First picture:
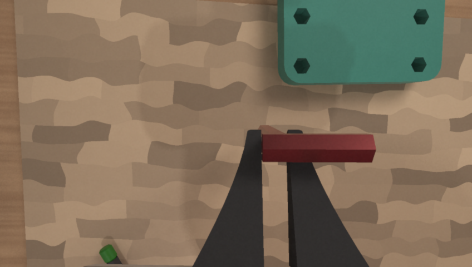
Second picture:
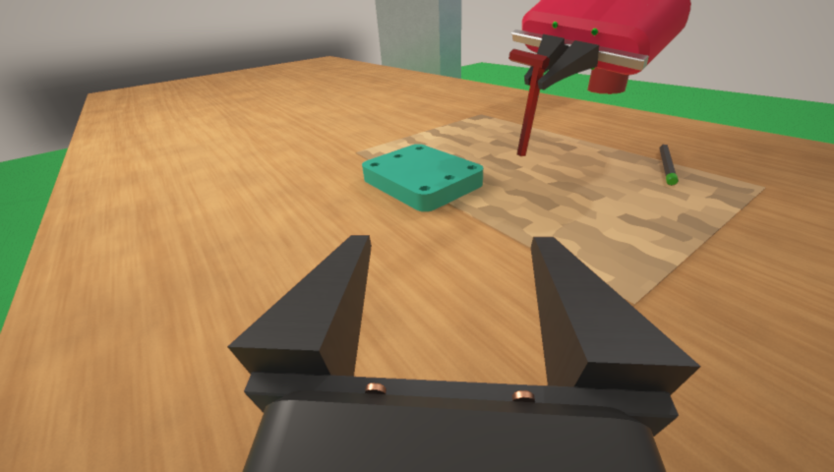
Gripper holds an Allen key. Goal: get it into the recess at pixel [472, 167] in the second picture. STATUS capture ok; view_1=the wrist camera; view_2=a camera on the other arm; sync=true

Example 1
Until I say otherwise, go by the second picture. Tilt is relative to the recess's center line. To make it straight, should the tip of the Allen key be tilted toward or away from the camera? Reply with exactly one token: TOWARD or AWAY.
TOWARD

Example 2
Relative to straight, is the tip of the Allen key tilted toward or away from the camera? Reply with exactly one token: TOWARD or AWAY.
AWAY

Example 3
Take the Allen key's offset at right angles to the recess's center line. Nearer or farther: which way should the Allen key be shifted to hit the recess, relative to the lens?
Nearer

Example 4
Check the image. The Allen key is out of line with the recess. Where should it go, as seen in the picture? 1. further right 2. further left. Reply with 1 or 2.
2

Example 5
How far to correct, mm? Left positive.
42 mm

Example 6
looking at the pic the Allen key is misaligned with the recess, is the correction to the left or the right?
to the left

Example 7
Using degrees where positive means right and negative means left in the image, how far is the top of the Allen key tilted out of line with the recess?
4°

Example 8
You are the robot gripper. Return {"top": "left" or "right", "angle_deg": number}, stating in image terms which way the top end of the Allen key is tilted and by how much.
{"top": "right", "angle_deg": 4}
